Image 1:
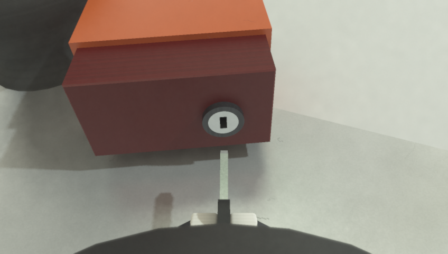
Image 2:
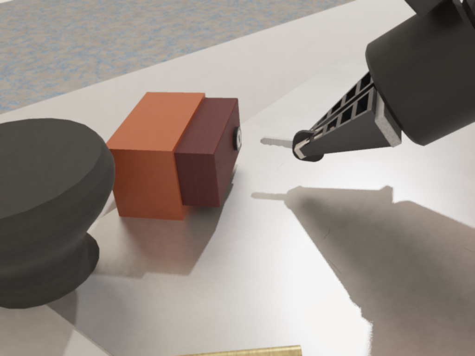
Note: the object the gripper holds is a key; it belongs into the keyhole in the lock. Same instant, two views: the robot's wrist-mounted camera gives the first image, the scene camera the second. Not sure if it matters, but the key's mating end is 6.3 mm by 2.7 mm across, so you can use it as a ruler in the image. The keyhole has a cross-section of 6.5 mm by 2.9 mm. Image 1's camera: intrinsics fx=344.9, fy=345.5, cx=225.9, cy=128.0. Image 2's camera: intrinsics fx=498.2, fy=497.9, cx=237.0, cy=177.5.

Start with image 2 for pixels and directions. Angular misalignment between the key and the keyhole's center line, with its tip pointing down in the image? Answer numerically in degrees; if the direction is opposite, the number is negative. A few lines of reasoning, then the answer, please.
Tip at (260, 140)
20 mm back along its center line: (288, 143)
If it were straight, that would be at (289, 141)
The difference has a component of 2.5 px down in the image
At about 1.45 px/mm, that's 2.5 / 1.45 = 1.7 mm
Its tail end leans asin(1.7 / 20) = 5° that way, so its tip points up in the image
Final answer: -5

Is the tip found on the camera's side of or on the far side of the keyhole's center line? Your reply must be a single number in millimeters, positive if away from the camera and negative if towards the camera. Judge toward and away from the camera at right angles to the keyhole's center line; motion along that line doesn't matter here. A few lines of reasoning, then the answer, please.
Image 2: tip at (260, 140), keyhole at (239, 138)
Image 1: tip at (224, 152), keyhole at (223, 122)
Let g be the gap along the axis, d the offset away from image 2's camera, and s the offset downward in image 2
s ≈ 0.6 mm
In image 2 it looks 15.0 mm out along the axis: 0.98 g + 0.19 d = 15.0
In image 1 it looks -0.8 mm across the axis (right is positive): 0.85 d - 0.52 s = -0.8
Solving: g = 15.4 mm, d = -0.6 mm
Final answer: -0.6

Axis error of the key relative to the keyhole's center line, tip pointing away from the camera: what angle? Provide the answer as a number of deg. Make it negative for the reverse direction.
2
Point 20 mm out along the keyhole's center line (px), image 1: (227, 161)
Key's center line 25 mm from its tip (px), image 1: (223, 213)
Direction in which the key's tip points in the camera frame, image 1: [0.00, -0.75, 0.66]
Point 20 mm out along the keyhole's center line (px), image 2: (267, 139)
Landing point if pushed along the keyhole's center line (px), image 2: (239, 139)
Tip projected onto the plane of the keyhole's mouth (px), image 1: (221, 123)
